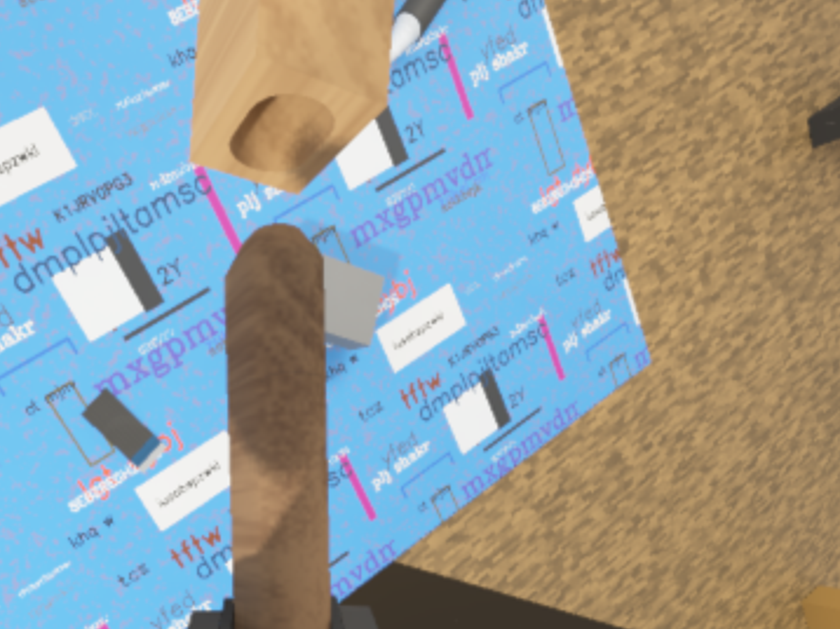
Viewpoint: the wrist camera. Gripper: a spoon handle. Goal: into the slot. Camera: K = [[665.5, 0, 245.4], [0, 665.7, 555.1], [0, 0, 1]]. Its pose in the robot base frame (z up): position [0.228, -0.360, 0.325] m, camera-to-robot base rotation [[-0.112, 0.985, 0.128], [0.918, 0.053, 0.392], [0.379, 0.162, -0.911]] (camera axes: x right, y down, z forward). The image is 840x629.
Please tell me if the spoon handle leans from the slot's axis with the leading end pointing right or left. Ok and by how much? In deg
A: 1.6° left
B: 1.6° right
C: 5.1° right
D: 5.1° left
D
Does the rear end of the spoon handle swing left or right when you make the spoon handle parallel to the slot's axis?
Left
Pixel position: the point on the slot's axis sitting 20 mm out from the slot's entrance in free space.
(271, 281)
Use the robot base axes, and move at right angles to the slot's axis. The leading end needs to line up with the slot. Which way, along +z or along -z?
-z
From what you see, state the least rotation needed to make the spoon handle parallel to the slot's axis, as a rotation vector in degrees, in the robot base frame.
[1, 0, -6]
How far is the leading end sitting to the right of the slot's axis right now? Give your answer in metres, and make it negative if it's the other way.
-0.0003
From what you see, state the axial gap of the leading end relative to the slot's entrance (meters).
0.0161
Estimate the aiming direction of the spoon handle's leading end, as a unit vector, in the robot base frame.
[-0.99, -0.10, -0.12]
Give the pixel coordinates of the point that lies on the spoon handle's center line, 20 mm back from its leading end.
(275, 392)
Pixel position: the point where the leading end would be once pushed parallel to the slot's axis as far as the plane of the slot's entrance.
(278, 117)
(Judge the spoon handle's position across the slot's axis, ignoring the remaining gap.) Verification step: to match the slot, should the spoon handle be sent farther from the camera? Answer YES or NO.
YES
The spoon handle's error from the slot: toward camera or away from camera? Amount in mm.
Toward camera, 4.2 mm.
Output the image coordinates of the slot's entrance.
(280, 136)
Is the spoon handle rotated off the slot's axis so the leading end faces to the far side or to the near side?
Near side
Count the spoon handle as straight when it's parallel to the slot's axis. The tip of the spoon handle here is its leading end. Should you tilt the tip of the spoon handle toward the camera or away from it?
away
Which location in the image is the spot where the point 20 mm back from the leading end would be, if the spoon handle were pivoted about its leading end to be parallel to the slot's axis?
(261, 390)
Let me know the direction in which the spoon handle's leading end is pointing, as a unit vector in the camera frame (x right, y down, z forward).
[-0.03, -1.00, -0.06]
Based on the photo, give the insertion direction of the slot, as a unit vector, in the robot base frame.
[-0.99, 0.00, -0.13]
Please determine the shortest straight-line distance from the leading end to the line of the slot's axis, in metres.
0.0042
